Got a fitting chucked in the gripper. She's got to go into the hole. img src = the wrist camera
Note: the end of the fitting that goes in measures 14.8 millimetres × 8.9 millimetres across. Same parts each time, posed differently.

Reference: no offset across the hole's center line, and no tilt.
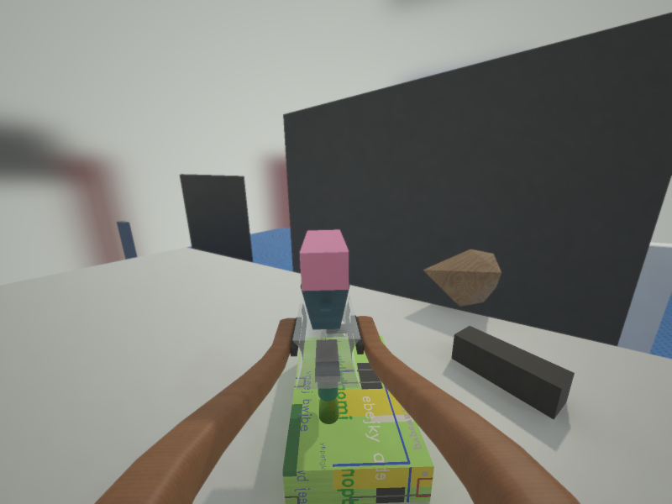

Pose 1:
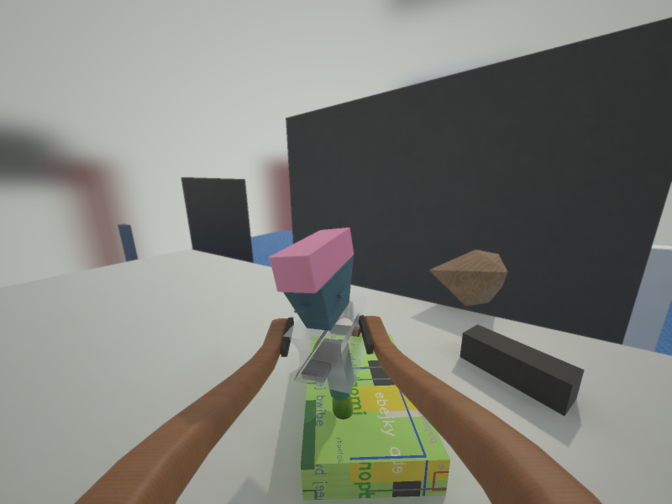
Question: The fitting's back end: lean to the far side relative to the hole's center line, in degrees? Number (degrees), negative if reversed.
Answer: -1
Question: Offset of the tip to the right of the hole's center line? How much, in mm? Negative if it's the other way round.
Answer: 0.4
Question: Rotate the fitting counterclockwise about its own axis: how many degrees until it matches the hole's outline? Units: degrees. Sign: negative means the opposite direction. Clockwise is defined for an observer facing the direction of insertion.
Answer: 25

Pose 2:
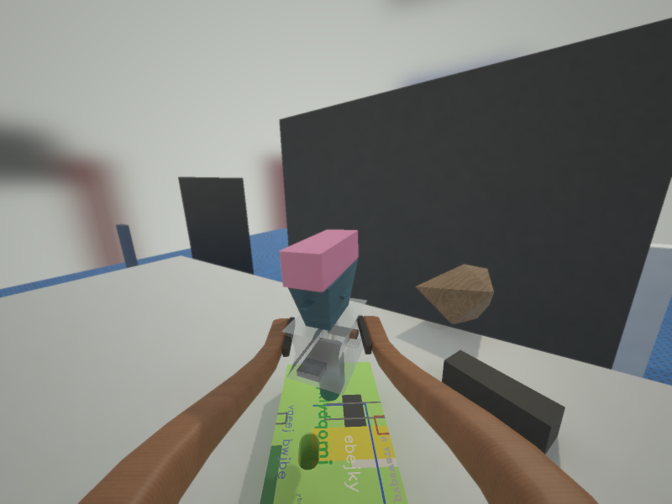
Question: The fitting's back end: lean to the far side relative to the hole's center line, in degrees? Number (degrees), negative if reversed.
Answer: 0
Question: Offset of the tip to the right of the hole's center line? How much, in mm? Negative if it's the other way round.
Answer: 12.0
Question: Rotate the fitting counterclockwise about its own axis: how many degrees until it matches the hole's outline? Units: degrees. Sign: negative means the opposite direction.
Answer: 24

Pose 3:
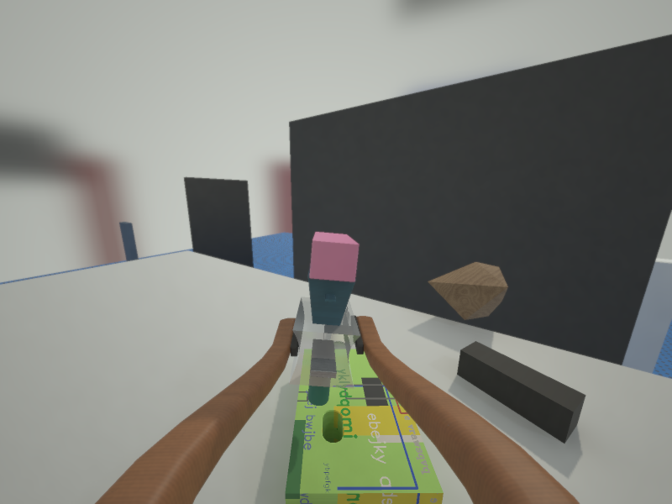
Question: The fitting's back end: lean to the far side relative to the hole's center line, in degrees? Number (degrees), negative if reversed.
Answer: 5
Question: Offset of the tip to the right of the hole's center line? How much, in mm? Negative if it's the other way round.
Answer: -6.3
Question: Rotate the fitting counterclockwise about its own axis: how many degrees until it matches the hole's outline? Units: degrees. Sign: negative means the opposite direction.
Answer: -1

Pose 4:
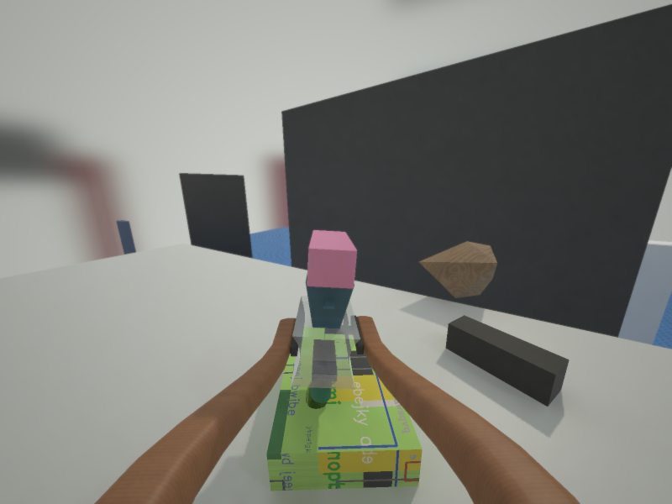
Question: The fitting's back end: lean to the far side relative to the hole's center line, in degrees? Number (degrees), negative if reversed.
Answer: 1
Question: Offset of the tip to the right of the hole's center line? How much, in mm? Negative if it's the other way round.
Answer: 1.7
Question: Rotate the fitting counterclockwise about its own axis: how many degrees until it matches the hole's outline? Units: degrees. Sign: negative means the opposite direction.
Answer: 0

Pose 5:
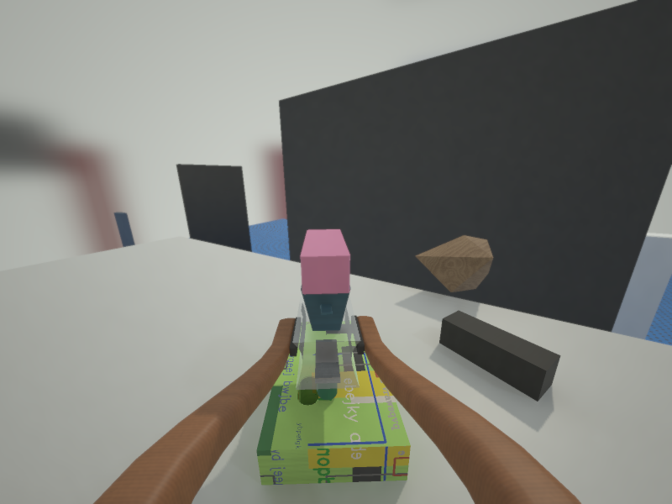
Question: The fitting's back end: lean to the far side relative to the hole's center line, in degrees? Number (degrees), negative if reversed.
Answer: 0
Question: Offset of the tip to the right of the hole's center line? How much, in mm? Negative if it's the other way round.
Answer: 8.4
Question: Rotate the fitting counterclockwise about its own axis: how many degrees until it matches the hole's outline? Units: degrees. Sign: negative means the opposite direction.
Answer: 0

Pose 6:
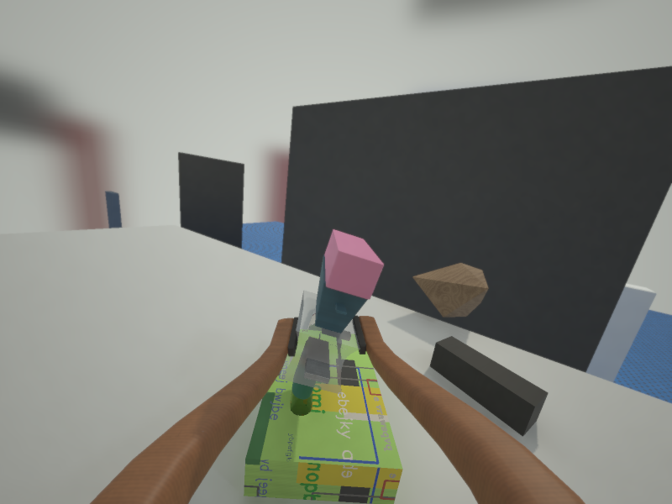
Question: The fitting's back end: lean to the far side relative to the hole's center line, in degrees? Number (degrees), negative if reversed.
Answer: 0
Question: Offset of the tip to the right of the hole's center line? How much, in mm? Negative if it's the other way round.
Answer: -0.6
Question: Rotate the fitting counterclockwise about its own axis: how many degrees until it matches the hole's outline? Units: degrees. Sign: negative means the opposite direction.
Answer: 0

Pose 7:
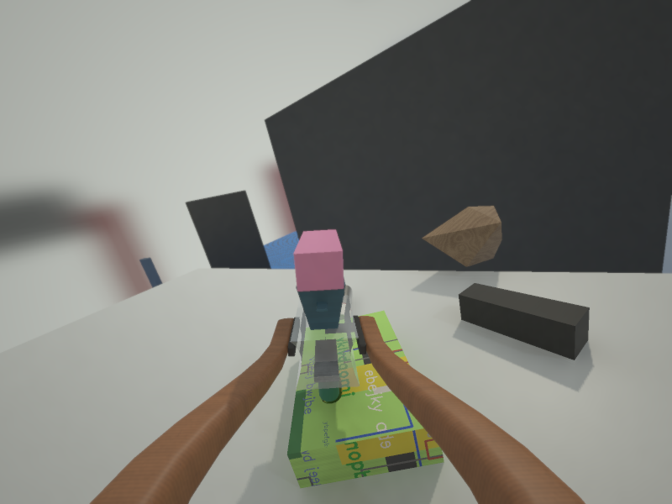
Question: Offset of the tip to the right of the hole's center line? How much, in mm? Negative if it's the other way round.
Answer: -1.0
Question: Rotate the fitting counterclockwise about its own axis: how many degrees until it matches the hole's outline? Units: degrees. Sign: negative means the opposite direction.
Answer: -1
